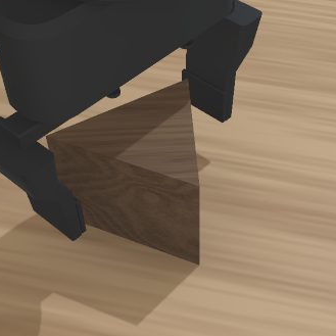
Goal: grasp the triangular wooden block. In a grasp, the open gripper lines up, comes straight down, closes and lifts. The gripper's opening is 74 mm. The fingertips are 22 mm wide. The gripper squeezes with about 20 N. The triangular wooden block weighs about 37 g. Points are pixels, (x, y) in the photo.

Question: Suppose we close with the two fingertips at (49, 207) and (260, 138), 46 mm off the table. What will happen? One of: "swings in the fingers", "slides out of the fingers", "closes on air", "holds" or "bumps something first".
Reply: closes on air
